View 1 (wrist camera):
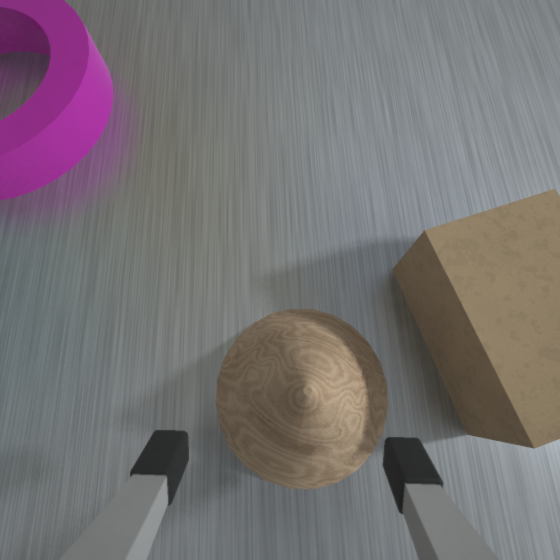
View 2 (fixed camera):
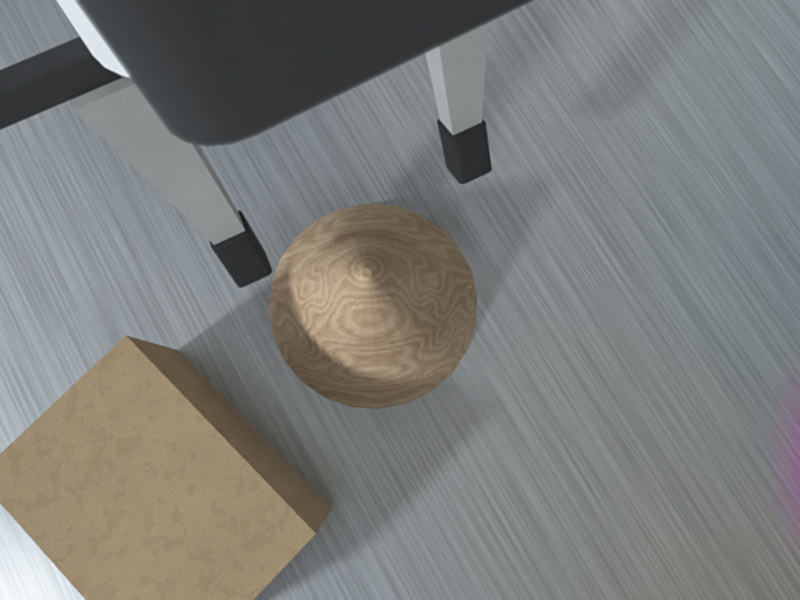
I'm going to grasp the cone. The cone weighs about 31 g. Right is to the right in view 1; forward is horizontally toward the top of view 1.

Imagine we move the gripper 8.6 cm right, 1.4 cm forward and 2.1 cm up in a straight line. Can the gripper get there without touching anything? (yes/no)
yes
